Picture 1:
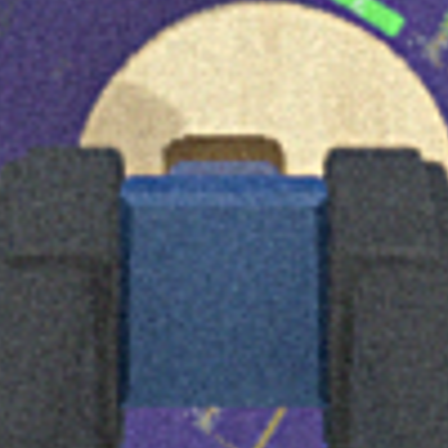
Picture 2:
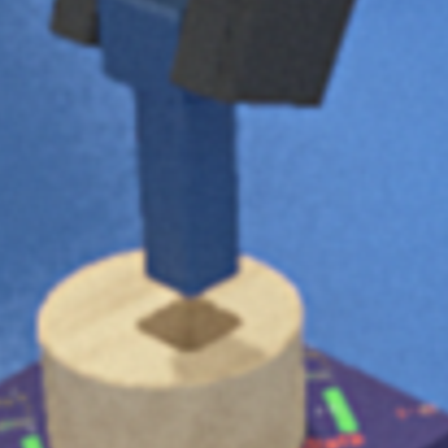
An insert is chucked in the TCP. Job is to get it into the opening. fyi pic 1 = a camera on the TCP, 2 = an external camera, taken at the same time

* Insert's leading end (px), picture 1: (224, 219)
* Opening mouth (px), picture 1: (223, 199)
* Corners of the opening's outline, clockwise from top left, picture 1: (160, 135), (287, 135), (287, 263), (160, 263)
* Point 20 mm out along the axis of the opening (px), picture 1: (223, 222)
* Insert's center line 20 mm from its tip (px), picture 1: (224, 248)
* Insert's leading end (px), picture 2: (192, 272)
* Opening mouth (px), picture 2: (189, 323)
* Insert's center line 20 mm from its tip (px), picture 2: (187, 157)
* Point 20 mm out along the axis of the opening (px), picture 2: (183, 211)
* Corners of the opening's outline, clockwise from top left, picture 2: (128, 325), (190, 291), (251, 320), (189, 356)
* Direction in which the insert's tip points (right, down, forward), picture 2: [0.06, 0.80, 0.60]
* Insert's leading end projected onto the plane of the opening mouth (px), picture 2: (194, 320)
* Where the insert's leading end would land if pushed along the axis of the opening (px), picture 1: (224, 209)

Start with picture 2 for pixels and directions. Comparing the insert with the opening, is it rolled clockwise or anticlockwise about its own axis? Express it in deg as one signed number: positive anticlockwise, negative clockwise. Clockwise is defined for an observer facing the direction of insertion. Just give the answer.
0

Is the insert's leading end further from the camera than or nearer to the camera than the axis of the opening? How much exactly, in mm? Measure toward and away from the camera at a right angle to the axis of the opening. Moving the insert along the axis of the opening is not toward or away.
0.8 mm further

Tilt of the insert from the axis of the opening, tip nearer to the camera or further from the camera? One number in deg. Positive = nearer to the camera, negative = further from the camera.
0
